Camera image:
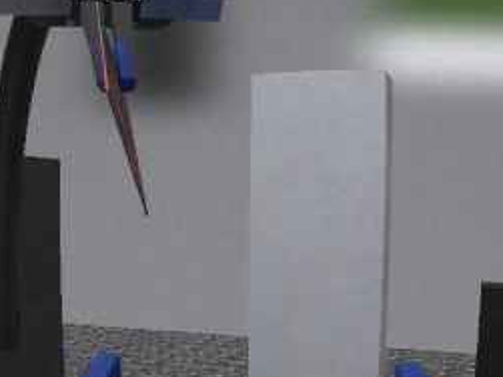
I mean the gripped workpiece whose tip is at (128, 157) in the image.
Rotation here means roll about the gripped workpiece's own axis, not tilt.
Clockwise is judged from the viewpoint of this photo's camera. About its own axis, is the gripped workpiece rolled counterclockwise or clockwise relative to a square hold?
Counterclockwise
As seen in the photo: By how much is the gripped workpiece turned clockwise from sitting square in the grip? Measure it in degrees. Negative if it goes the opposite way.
-20
